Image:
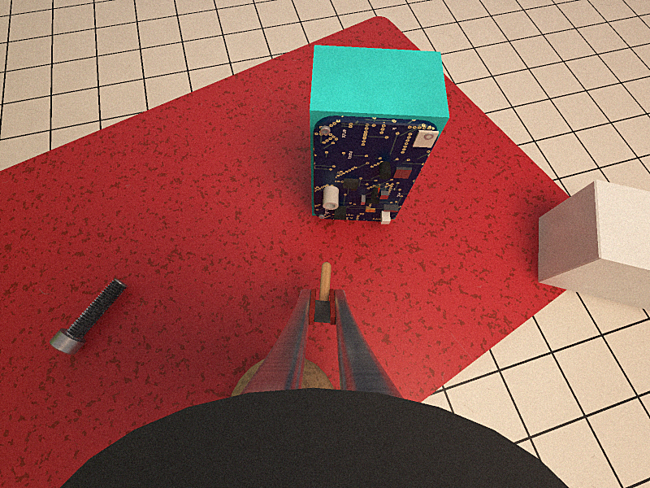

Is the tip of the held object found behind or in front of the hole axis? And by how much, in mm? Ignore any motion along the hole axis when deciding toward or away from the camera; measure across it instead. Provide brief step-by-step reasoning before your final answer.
Tip at [326, 262], hole at [330, 206]
Gap along the axis ≈ 34.0 mm
Pushed straight in, it lands at [328, 208]
Its miss has a component of 2.2 px away from the viewer
Scale that way ≈ 0.8 px/mm
Offset = 2.2 / 0.8 = 2.8 mm
=> 2.8 mm behind
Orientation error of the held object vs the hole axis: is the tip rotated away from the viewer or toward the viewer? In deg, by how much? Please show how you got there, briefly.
If it were straight, the held object would be seen about 72° from end-on
It's seen about 72° from end-on
Its tail end leans 72 - 72 = 0°
=> 0°
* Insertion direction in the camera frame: [0.04, -0.93, 0.36]
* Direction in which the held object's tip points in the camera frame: [0.08, -0.93, 0.37]
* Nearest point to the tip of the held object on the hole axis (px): [328, 260]
